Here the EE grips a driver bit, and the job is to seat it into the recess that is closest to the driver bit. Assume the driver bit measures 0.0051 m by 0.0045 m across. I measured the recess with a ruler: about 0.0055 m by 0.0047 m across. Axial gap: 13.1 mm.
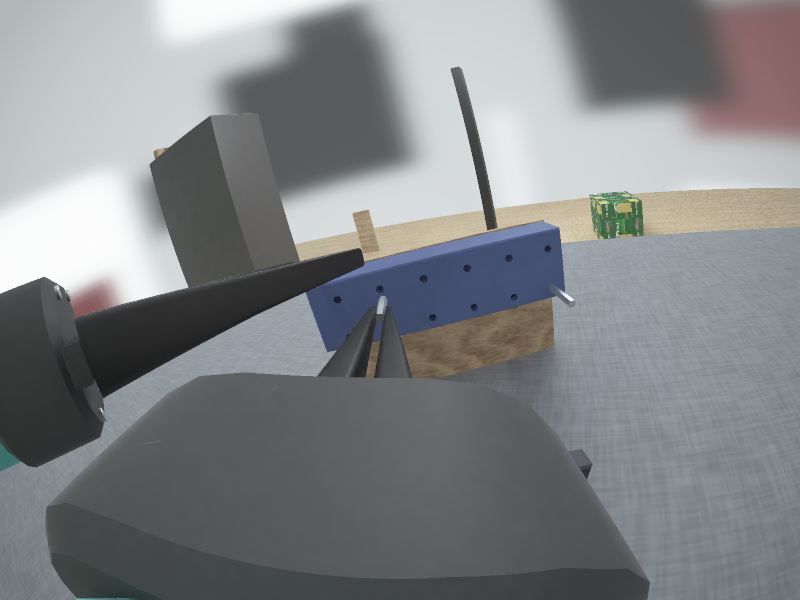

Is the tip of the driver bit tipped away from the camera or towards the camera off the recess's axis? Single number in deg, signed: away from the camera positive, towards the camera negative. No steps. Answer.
+7

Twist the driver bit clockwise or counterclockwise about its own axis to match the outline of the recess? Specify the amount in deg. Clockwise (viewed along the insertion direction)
Hard to tell from this view: somewhere between 9 deg clockwise and 21 deg counterclockwise. I'd look again from closer, or from another side.

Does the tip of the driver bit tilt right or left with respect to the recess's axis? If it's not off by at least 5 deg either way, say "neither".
neither

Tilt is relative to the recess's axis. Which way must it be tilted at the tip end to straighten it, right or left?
left
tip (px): (383,299)
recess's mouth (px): (380,289)
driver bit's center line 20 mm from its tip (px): (381,309)
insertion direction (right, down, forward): [-0.03, -0.34, 0.94]
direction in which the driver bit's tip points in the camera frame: [0.00, -0.22, 0.97]
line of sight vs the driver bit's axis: 14 deg
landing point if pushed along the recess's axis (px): (383,292)
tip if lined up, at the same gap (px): (379,296)
